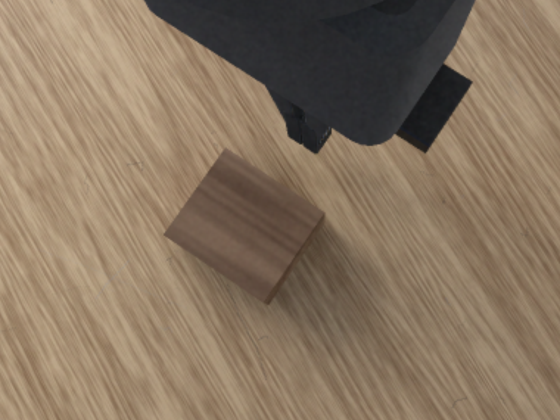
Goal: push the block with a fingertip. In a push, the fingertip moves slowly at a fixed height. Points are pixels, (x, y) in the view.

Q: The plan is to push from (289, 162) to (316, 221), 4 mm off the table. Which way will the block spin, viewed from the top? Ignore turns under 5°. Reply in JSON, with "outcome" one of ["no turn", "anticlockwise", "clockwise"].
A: {"outcome": "clockwise"}
